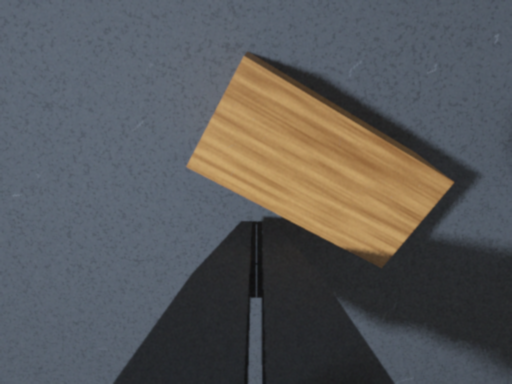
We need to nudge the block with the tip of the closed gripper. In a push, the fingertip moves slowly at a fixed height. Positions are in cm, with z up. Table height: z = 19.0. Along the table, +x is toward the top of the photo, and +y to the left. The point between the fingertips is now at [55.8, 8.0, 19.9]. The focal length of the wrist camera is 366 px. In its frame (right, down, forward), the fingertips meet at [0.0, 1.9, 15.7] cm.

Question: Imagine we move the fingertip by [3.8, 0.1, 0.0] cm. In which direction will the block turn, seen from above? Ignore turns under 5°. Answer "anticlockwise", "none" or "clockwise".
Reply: clockwise

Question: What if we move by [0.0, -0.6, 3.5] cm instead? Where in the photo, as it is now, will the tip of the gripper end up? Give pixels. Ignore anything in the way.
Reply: [275, 289]

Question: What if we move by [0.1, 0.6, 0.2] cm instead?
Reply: [243, 237]

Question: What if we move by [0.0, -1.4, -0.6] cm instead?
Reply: [289, 230]

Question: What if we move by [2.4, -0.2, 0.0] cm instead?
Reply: [261, 185]

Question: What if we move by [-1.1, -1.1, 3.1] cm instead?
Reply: [287, 307]

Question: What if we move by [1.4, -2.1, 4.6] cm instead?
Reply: [326, 276]
